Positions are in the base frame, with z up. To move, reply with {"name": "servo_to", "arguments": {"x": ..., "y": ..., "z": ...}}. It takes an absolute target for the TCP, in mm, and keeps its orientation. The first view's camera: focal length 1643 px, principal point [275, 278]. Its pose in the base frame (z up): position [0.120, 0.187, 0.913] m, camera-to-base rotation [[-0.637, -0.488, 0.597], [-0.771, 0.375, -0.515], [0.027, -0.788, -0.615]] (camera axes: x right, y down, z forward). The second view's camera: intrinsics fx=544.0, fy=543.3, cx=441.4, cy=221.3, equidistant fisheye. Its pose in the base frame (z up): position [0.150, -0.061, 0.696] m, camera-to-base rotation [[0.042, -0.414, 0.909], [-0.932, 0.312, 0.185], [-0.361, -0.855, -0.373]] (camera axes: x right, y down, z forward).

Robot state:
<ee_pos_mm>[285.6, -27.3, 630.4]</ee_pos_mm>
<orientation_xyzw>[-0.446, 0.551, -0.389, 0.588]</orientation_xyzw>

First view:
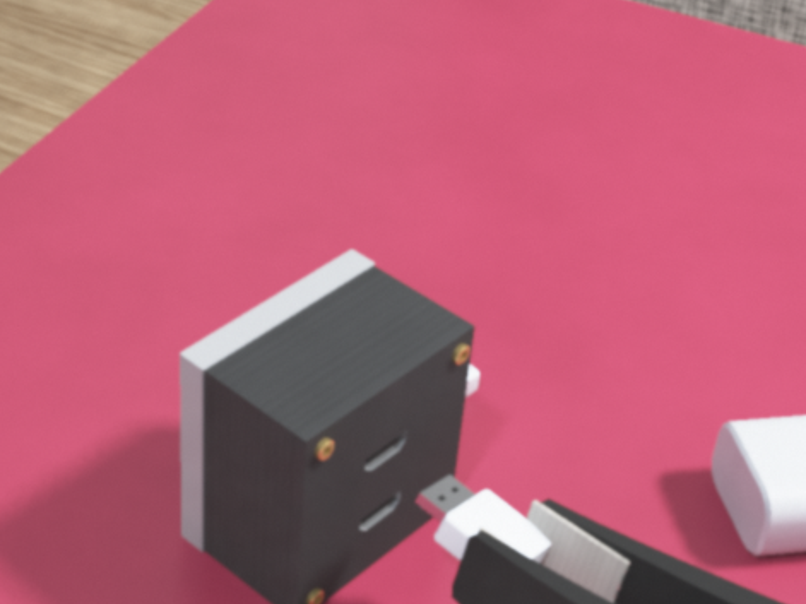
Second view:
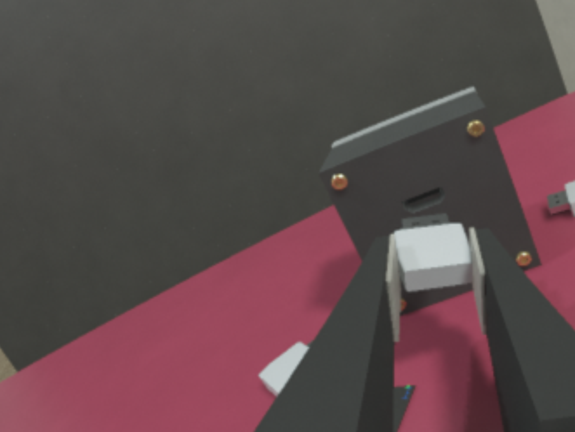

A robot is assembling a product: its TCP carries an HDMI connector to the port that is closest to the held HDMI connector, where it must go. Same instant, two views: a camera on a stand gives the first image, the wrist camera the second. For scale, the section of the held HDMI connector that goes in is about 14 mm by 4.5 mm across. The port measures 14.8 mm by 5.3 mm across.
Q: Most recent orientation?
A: [-0.446, 0.551, -0.389, 0.588]
